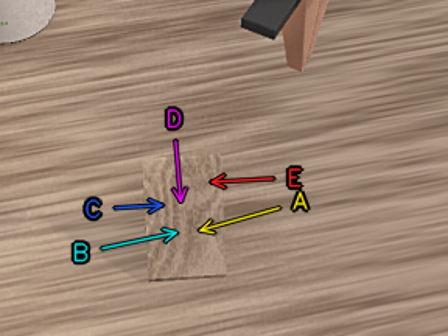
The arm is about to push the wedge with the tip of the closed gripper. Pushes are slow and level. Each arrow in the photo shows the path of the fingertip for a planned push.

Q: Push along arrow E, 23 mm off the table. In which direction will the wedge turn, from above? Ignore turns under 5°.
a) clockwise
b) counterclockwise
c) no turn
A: b
